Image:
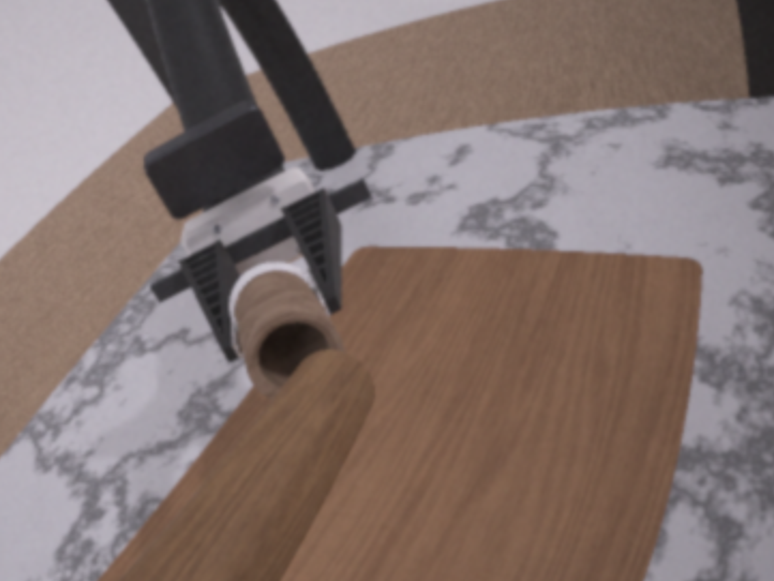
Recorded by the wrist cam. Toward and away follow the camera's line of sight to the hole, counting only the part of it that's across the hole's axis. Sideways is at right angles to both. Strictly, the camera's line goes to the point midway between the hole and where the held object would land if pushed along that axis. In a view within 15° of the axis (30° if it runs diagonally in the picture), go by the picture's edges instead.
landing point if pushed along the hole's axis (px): [314, 347]

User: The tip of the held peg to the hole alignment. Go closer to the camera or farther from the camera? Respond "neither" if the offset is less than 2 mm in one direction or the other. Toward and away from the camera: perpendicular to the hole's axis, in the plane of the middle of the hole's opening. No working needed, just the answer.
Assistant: neither
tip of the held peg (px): [334, 388]
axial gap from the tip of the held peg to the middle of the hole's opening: 25.2 mm

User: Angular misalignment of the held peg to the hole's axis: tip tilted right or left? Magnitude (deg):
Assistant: right, 27 deg

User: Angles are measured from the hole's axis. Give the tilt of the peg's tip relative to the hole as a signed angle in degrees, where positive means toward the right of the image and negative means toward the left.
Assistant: +27°
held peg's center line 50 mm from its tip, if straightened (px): [393, 518]
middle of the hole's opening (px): [295, 359]
